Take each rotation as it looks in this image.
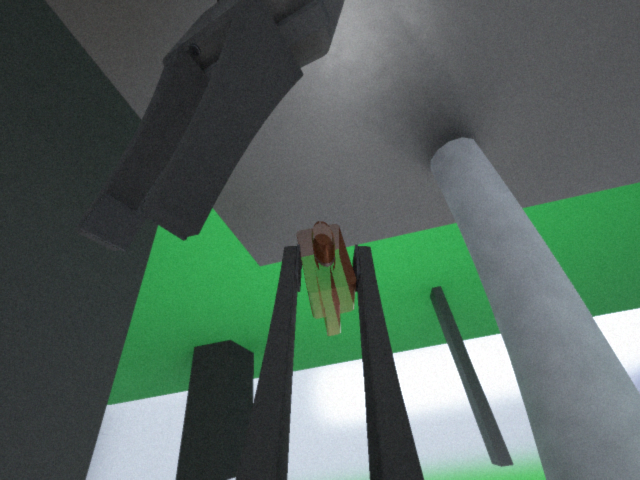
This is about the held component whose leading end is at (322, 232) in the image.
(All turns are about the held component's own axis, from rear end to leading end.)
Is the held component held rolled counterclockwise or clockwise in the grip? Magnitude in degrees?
12 deg counterclockwise
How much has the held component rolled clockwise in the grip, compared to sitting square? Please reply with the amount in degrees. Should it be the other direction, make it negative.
-12
